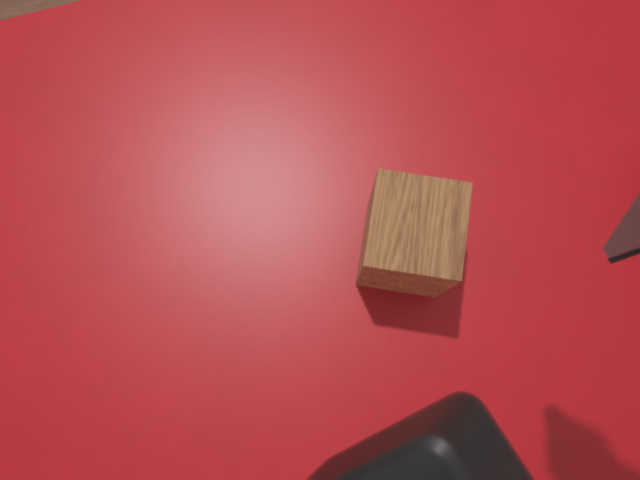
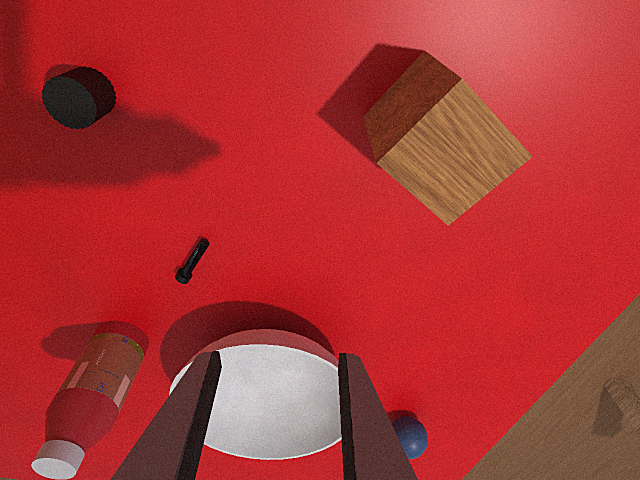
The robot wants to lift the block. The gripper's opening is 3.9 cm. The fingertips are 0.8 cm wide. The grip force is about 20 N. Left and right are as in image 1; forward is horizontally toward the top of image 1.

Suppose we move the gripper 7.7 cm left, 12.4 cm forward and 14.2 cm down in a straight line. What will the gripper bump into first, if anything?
The block
